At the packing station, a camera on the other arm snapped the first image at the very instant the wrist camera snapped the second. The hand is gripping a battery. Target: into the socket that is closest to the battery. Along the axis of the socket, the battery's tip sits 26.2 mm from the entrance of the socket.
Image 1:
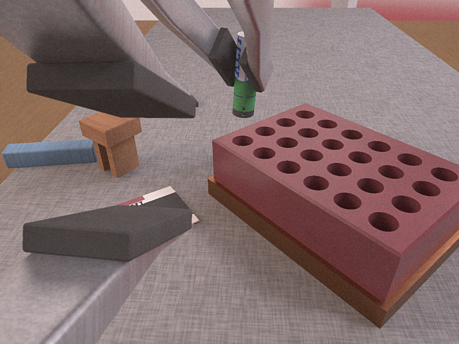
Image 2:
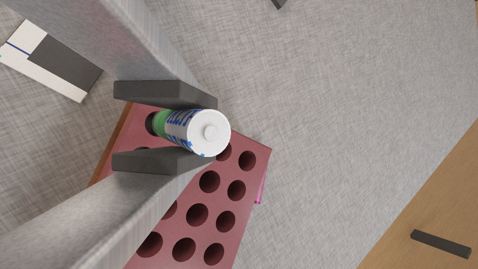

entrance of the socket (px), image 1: (242, 140)
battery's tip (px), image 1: (243, 113)
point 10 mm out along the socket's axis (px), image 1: (242, 130)
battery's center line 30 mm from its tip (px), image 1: (246, 79)
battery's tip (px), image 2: (167, 123)
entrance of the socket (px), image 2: (158, 123)
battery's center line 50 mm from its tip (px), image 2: (196, 130)
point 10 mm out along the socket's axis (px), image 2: (161, 123)
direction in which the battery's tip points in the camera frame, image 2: [-0.52, -0.10, 0.85]
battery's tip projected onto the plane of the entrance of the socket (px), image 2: (158, 124)
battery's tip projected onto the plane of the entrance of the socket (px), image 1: (242, 140)

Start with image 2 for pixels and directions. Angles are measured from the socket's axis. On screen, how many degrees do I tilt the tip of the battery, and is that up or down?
3.6°, down

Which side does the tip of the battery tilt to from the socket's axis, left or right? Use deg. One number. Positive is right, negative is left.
-1.4

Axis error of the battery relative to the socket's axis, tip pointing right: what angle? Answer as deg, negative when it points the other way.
-1.4

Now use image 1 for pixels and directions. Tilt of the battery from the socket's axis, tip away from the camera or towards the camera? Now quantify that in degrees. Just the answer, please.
away, 0.3°

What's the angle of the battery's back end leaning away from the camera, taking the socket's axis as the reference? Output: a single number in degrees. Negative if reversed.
-0.3
